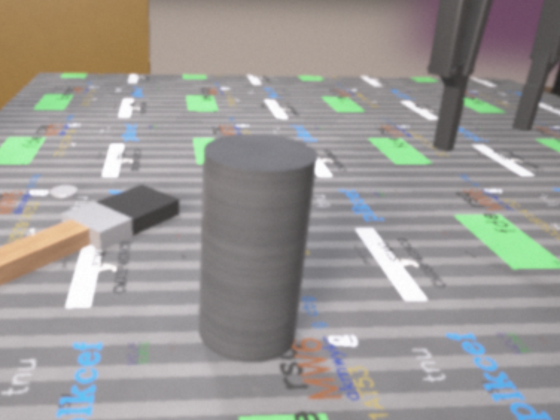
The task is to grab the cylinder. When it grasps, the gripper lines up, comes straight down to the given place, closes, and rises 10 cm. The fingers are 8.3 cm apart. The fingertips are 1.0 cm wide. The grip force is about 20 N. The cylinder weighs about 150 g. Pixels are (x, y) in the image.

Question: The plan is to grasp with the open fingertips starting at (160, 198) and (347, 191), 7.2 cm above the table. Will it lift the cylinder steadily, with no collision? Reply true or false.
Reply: true
